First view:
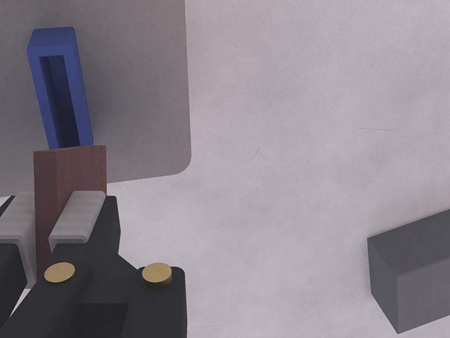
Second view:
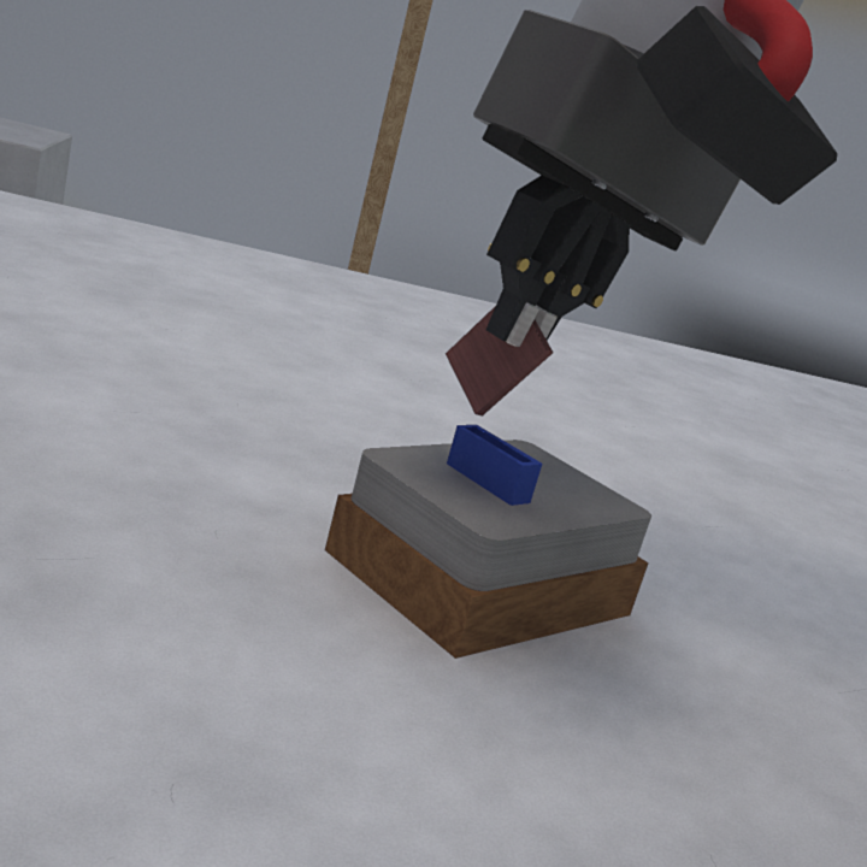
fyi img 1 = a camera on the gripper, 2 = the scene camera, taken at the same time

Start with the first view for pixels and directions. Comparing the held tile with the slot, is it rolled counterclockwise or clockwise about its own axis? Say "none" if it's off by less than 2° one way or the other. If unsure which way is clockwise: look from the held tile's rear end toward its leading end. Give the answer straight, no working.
clockwise

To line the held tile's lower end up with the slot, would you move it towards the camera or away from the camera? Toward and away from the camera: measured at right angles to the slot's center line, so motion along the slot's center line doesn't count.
towards

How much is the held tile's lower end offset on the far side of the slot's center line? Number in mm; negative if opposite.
17.8

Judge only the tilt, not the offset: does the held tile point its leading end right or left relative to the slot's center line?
right

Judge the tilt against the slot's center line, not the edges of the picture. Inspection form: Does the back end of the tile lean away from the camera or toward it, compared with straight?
The back end leans 27° toward the camera.

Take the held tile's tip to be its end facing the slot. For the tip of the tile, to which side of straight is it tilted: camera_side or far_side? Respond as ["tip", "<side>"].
["tip", "far_side"]
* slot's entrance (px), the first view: (62, 112)
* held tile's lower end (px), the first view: (99, 201)
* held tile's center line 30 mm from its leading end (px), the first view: (60, 223)
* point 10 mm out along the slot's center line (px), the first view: (60, 129)
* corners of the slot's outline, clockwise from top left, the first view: (39, 57), (63, 55), (83, 160), (62, 163)
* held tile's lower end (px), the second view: (463, 384)
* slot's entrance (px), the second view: (498, 444)
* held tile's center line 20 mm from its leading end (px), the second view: (499, 351)
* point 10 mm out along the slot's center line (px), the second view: (505, 419)
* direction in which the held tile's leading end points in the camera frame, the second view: [-0.66, 0.60, 0.45]
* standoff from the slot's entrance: 16.3 mm
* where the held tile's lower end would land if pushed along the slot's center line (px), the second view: (452, 424)
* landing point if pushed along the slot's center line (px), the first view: (98, 169)
